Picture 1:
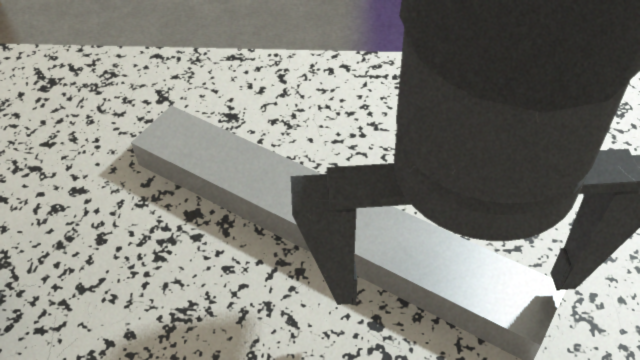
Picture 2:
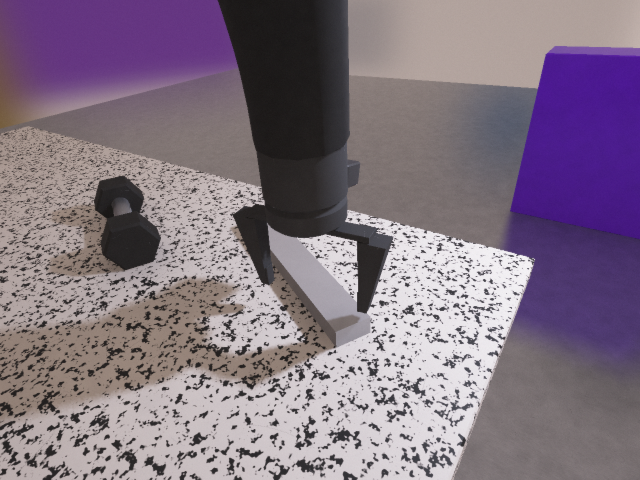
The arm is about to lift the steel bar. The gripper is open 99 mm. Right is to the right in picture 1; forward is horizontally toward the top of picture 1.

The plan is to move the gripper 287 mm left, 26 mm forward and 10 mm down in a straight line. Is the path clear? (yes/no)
no
